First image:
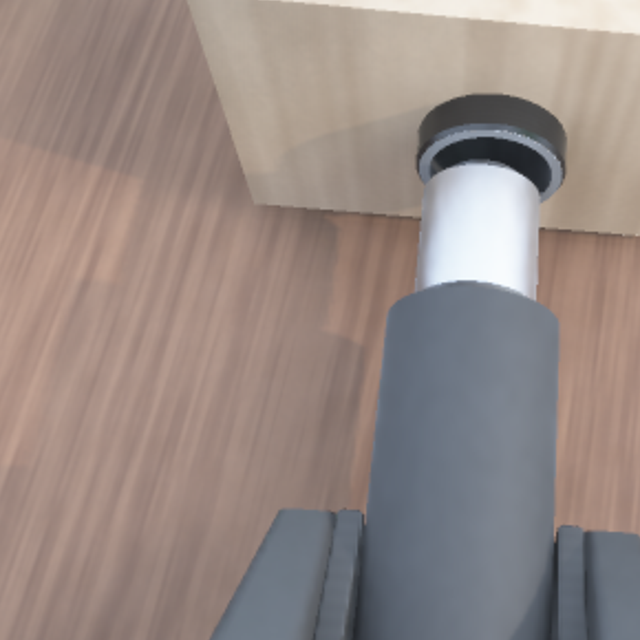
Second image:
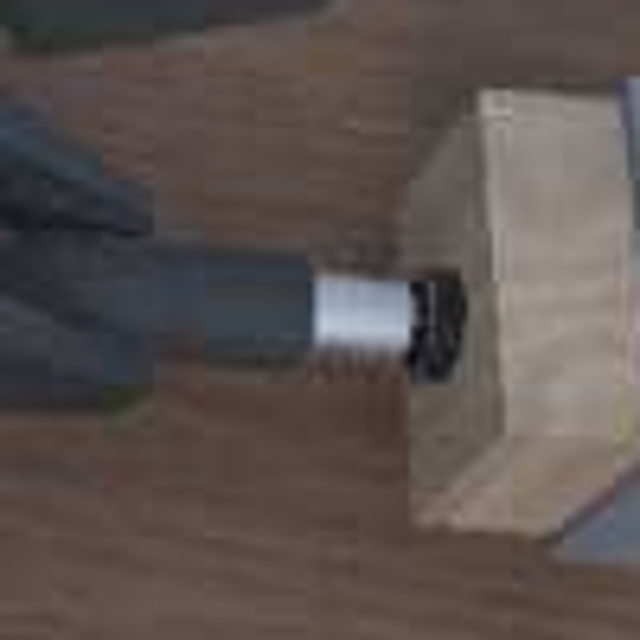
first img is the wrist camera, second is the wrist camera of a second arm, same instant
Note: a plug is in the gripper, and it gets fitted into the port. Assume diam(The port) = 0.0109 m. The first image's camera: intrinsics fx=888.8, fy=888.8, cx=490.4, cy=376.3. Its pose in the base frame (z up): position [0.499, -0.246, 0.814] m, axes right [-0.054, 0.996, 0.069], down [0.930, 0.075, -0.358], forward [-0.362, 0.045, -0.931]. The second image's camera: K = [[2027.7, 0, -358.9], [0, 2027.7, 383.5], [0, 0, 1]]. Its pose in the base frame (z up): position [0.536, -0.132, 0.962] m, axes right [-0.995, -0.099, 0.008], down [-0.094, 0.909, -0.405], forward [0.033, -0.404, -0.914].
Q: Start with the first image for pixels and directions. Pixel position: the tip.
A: (482, 183)
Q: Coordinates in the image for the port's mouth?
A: (490, 174)
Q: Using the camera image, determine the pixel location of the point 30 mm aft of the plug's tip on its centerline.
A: (460, 513)
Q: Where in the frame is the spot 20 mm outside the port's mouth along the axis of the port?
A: (477, 385)
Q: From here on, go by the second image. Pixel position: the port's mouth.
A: (415, 323)
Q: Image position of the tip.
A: (410, 324)
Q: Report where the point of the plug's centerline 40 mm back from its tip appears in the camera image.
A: (72, 293)
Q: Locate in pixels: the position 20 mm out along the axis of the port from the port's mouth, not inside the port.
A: (245, 308)
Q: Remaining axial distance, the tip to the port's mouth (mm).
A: 0 mm
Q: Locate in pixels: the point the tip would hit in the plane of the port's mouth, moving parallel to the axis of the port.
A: (411, 324)
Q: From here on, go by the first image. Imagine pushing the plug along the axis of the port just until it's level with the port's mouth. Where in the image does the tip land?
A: (482, 182)
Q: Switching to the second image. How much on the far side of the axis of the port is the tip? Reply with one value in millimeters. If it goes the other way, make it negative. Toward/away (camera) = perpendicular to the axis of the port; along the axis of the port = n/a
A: 1
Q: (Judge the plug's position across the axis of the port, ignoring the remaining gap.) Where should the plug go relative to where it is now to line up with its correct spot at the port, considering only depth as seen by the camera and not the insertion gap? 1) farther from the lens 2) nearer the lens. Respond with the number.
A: 2
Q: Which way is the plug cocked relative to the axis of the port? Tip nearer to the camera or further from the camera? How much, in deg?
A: 0 degrees
